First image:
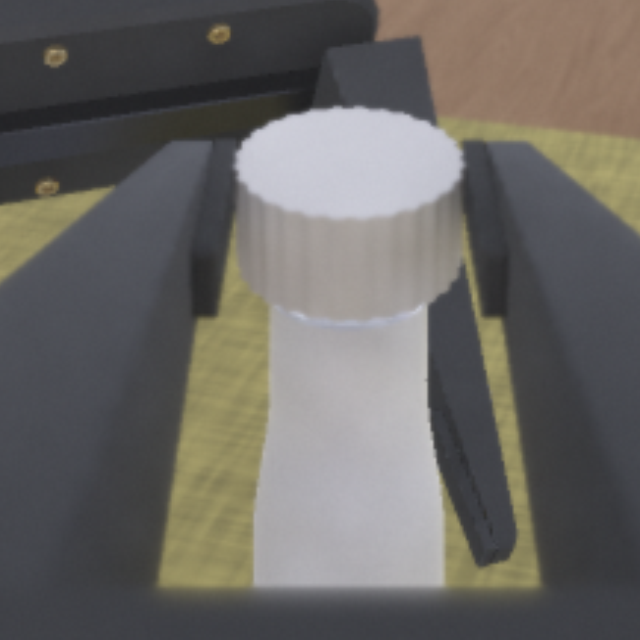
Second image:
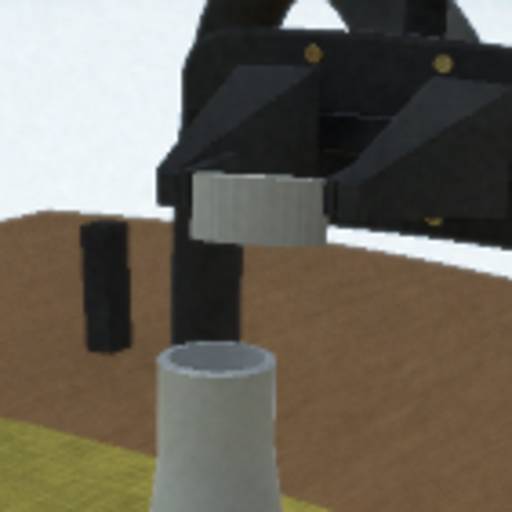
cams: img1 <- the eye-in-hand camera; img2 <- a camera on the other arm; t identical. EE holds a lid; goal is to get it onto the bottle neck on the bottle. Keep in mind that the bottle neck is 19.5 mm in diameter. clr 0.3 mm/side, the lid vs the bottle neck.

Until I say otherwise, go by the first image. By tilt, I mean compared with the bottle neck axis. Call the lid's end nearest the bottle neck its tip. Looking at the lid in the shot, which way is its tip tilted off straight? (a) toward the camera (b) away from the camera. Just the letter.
b
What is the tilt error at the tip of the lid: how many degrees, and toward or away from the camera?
6° away from the camera
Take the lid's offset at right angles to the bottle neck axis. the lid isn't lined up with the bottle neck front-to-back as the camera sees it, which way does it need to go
back, away from the camera
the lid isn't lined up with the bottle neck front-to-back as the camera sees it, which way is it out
forward, toward the camera
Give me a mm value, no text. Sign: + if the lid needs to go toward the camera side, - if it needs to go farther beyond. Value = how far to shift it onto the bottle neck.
-24
